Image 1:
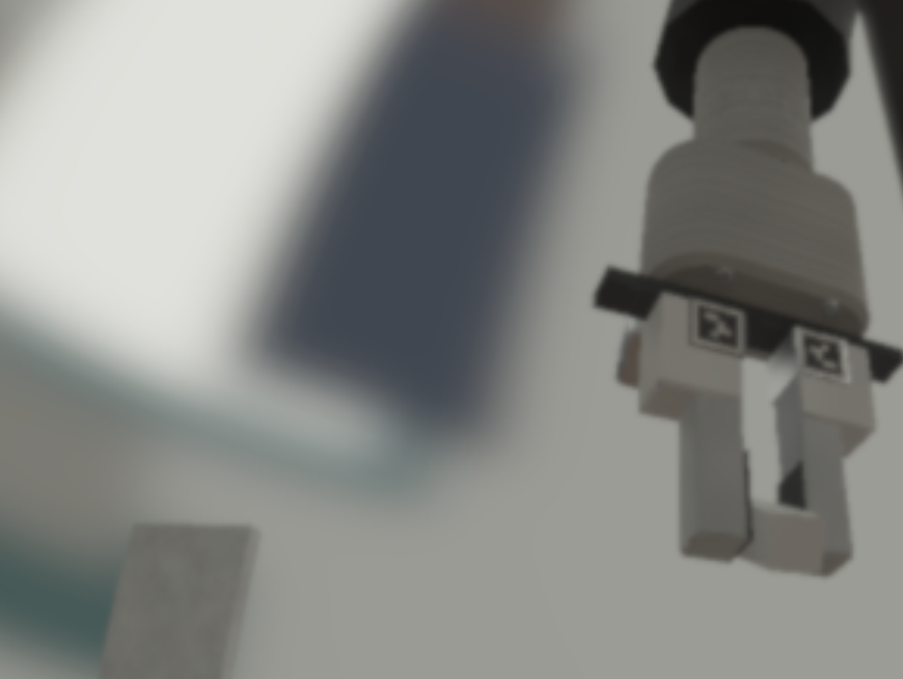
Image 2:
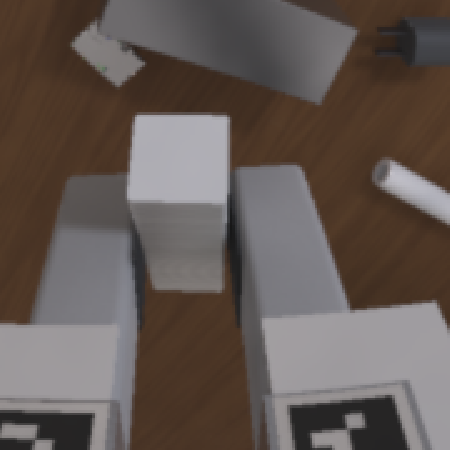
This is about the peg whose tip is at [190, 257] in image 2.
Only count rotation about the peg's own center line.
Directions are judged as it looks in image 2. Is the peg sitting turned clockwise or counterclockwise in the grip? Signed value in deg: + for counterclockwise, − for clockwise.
-5
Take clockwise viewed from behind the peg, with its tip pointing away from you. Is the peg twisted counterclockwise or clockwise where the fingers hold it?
clockwise
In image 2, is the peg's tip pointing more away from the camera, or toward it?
away
